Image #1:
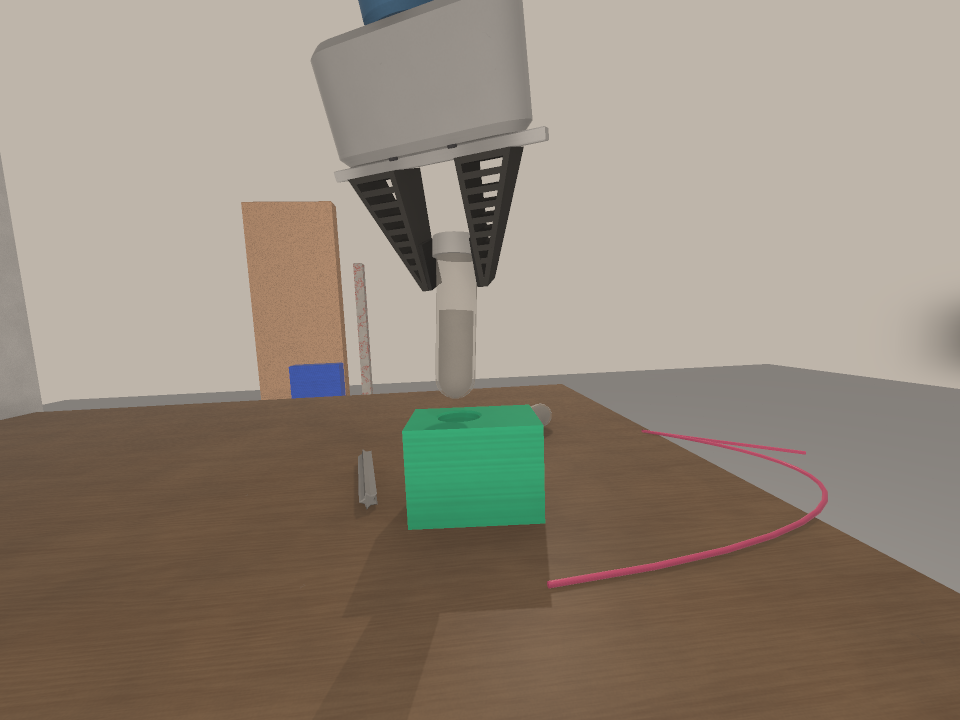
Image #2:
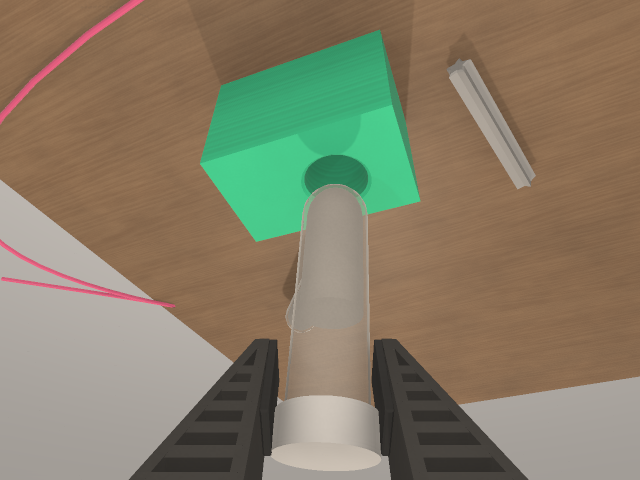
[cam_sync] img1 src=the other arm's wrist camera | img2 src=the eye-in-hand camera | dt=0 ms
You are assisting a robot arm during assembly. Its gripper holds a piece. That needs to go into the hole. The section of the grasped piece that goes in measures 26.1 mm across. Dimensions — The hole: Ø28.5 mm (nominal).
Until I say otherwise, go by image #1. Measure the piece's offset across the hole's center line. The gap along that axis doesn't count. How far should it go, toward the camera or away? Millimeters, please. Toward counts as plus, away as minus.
-5.8 mm
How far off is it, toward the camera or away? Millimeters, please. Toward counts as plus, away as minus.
+5.8 mm
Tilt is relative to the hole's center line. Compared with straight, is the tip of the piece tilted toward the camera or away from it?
The tip is tilted 2° toward the camera.
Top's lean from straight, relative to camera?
2° away from the camera.
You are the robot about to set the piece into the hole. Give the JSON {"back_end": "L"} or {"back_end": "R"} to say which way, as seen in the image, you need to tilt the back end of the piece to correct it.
{"back_end": "L"}
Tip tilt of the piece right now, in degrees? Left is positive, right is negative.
+3°
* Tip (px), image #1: [455, 397]
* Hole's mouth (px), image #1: [458, 415]
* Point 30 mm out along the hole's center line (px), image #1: [456, 371]
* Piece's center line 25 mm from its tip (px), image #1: [455, 359]
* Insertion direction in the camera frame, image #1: [0.04, 0.99, 0.11]
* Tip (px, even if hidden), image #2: [335, 193]
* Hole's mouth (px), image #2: [336, 182]
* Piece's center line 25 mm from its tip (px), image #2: [334, 240]
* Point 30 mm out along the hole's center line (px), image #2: [337, 232]
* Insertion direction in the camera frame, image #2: [0.01, -0.75, 0.66]
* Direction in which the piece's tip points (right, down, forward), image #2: [0.05, -0.79, 0.62]
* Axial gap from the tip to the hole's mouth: 0.0136 m
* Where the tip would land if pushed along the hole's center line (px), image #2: [335, 171]
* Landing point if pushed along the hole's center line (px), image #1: [456, 418]
